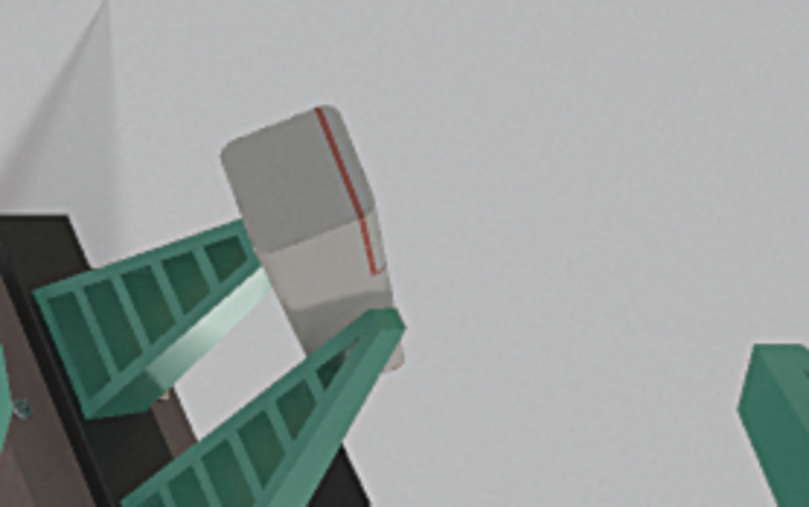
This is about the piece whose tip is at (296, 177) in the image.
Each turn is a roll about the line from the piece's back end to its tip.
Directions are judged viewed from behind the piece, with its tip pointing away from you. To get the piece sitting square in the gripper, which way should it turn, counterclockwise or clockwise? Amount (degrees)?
clockwise, 5 degrees
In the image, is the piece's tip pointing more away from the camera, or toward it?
toward
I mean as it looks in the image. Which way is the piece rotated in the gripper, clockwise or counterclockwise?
clockwise
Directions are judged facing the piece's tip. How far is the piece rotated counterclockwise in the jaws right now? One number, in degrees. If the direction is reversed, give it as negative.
-5
